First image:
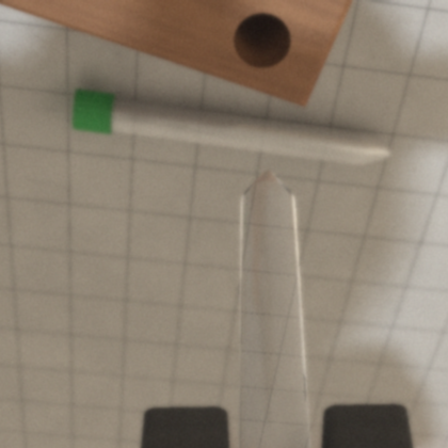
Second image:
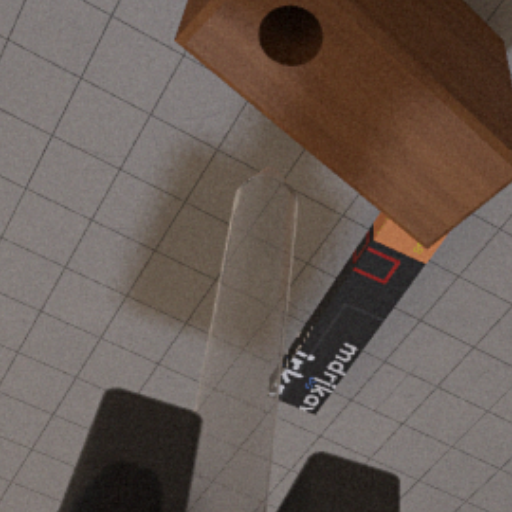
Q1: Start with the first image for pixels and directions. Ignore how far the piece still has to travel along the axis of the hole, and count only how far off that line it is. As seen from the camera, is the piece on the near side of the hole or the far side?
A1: far

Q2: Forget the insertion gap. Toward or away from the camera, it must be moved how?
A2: Toward the camera
